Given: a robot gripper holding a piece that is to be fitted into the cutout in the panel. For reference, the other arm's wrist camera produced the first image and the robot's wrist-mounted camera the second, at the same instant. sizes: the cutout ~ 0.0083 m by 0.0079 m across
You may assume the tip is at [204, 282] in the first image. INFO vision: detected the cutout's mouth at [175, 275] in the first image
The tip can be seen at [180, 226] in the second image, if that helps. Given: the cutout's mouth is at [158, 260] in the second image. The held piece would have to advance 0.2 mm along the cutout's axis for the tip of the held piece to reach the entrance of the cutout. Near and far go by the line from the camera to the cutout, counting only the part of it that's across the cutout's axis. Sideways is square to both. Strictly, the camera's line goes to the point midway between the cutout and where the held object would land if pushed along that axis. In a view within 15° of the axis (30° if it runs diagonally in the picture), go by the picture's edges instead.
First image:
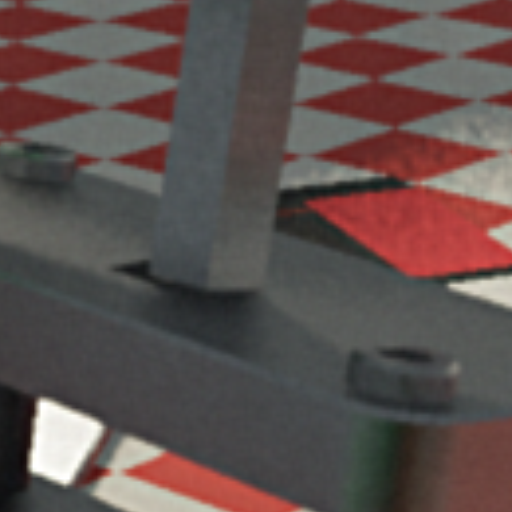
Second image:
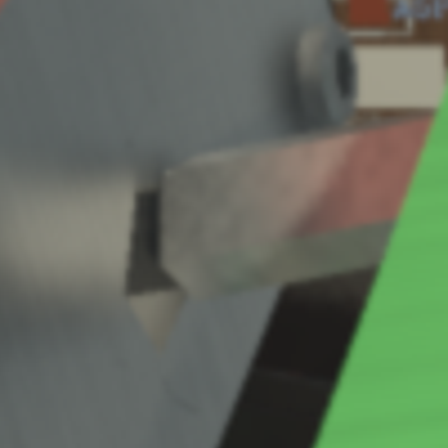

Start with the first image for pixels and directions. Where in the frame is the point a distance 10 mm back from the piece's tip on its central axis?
[230, 124]
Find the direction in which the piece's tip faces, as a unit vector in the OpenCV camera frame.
[-0.15, 0.97, 0.19]
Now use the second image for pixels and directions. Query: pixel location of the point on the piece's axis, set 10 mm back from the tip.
[363, 189]
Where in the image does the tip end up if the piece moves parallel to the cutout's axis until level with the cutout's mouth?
[176, 227]
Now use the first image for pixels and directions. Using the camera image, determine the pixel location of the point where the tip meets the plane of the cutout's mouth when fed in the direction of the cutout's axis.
[204, 285]
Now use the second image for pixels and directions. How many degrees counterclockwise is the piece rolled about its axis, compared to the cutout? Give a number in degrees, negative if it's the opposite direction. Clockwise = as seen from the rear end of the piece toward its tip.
+11
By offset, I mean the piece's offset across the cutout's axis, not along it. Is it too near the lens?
No
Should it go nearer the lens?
Yes
